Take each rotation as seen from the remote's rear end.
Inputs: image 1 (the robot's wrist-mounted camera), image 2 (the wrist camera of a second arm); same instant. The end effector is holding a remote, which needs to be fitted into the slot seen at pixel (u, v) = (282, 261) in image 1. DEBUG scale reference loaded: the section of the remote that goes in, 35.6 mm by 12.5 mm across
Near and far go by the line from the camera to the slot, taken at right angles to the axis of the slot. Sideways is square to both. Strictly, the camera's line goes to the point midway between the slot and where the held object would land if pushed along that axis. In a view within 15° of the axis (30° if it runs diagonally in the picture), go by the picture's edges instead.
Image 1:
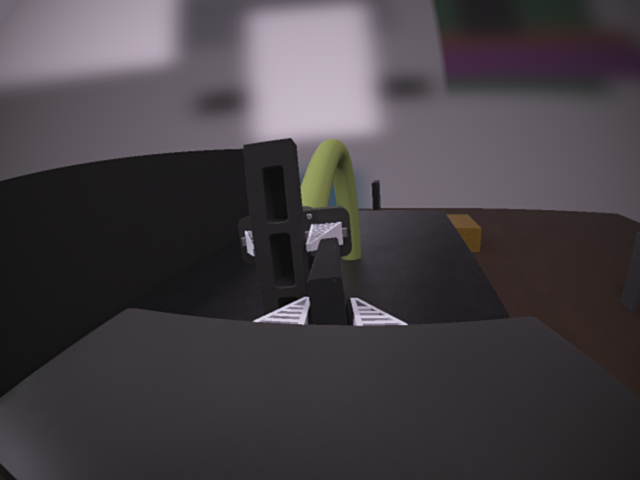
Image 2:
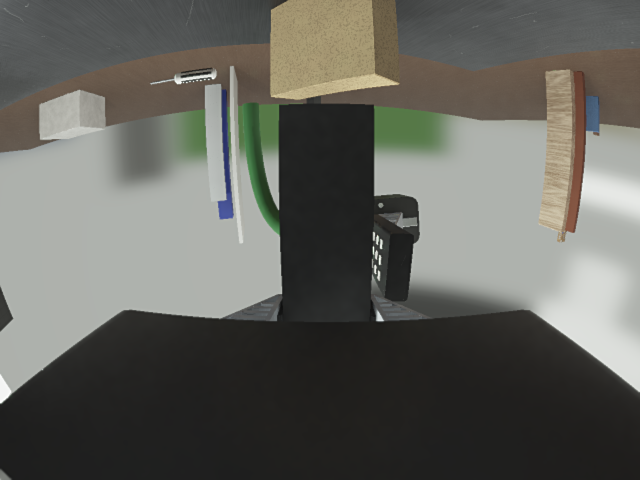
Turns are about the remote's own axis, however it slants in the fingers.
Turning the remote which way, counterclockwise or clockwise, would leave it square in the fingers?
clockwise
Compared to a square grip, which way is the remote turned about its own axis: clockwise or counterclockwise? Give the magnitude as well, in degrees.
counterclockwise, 8°
